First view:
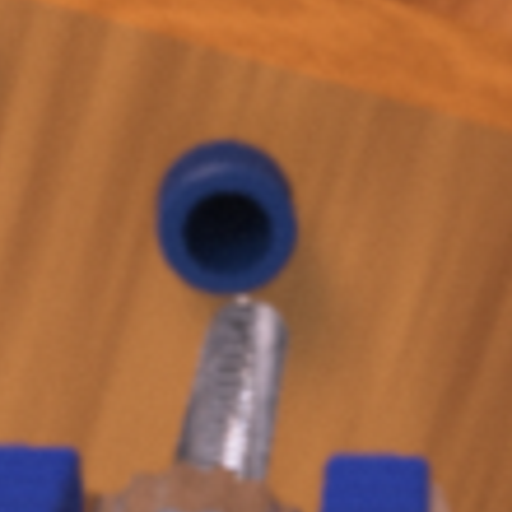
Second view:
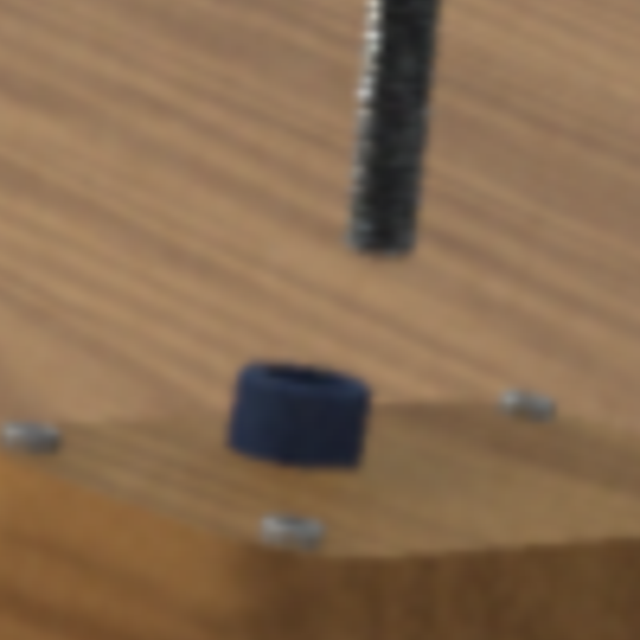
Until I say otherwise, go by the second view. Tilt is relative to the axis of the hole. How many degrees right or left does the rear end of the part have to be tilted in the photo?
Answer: 3.6° right.

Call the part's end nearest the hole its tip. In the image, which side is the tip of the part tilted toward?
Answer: Right

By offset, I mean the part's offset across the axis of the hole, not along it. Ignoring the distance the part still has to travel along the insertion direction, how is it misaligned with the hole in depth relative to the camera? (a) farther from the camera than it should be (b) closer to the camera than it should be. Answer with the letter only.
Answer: b

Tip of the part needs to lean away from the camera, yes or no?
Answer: No

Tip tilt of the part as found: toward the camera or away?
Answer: As found, the tip is tilted 5.7° away from the camera.

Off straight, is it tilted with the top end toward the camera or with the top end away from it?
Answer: Top toward

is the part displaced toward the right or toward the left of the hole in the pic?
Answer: toward the right

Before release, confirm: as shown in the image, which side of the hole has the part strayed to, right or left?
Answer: Right

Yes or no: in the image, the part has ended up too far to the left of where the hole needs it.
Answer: No
